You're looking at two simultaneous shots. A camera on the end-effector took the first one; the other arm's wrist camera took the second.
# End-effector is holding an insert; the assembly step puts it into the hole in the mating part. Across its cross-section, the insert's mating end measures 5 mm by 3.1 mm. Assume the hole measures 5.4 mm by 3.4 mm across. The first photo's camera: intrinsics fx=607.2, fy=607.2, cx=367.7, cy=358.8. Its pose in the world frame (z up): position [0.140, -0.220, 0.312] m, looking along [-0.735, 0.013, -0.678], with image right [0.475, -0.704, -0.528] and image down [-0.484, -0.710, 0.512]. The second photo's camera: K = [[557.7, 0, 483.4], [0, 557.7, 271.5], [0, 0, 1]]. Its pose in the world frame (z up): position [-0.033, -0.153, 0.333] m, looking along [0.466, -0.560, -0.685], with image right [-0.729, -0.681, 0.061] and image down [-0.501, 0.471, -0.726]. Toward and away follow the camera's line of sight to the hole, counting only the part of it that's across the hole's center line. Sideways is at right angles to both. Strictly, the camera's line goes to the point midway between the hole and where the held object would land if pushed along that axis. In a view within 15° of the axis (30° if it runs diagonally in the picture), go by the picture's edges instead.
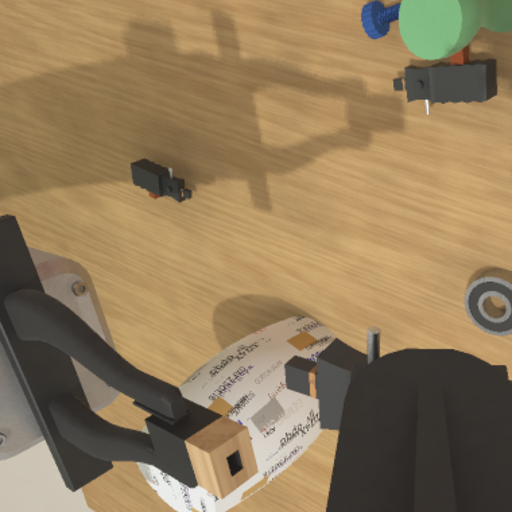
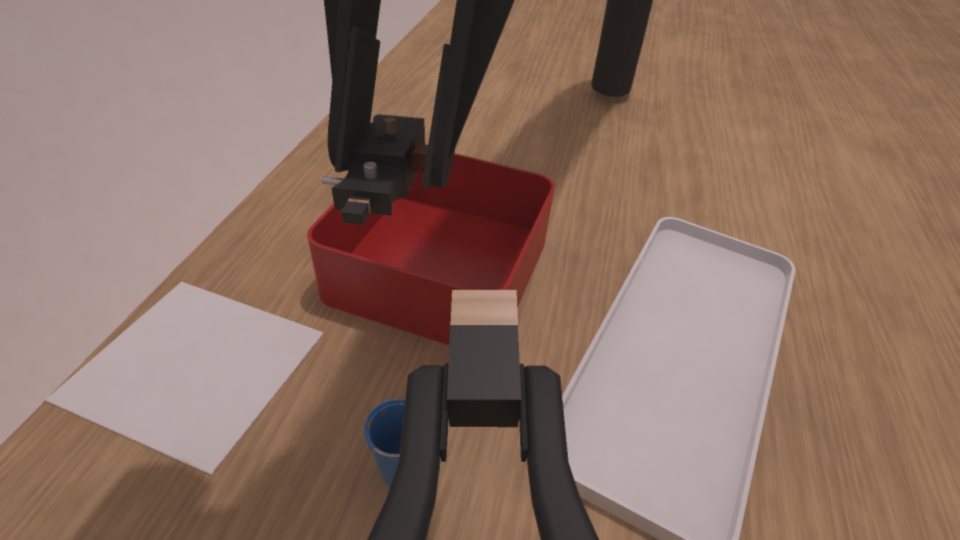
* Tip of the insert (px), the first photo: [290, 371]
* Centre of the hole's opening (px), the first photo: [235, 463]
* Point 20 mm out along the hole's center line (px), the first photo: [299, 497]
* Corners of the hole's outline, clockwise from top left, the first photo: [226, 457], [238, 449], [243, 468], [231, 477]
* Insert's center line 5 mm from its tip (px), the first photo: [315, 379]
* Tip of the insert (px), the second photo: [351, 218]
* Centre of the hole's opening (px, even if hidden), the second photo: [484, 306]
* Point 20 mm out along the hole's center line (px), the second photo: [484, 236]
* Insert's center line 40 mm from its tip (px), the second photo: [396, 143]
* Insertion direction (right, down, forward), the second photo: [0.00, 0.76, -0.65]
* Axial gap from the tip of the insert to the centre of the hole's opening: 25.1 mm
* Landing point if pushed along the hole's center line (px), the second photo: [332, 303]
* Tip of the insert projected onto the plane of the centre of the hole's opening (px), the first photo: [199, 338]

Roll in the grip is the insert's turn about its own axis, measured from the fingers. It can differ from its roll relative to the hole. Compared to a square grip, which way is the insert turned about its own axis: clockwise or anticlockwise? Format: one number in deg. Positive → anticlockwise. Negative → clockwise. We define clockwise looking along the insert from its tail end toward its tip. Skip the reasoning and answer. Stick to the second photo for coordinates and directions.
-6

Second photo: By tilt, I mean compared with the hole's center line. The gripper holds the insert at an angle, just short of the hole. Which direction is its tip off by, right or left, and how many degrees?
Left, 10 degrees

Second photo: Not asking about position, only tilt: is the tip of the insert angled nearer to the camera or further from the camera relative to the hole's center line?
Nearer

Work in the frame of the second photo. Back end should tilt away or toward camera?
toward

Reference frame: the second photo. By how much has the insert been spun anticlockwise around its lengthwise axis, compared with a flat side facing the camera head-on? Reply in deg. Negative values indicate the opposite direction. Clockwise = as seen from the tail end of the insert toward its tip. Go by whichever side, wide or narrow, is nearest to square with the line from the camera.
-31
